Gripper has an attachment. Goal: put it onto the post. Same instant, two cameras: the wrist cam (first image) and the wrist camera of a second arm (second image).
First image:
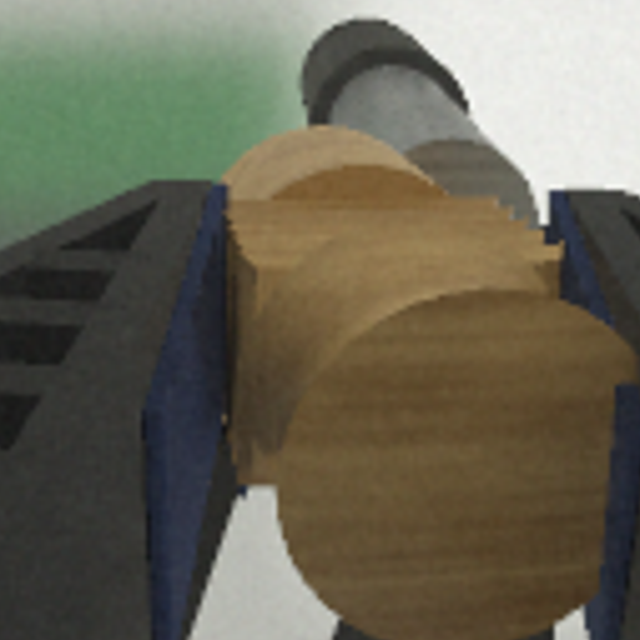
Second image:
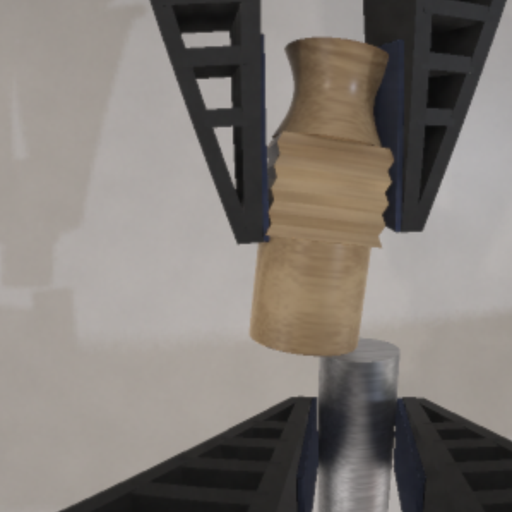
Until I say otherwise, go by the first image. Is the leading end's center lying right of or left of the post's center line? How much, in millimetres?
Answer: left, 11.9 mm
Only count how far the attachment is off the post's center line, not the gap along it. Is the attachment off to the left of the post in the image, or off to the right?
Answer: It's off to the left.
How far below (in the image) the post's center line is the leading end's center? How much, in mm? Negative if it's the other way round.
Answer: 0.6
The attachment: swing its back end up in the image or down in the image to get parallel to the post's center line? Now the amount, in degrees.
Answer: 0 deg
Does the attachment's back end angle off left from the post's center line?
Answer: no
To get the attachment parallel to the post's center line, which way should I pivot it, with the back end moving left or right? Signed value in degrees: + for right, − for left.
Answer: -7
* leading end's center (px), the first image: (319, 242)
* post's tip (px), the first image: (449, 227)
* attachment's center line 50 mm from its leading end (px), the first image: (455, 446)
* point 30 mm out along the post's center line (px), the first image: (502, 319)
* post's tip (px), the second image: (359, 349)
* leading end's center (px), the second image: (303, 339)
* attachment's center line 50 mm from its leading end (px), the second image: (336, 79)
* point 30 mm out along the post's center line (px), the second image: (363, 198)
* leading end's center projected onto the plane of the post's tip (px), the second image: (303, 354)
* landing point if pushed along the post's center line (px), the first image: (318, 235)
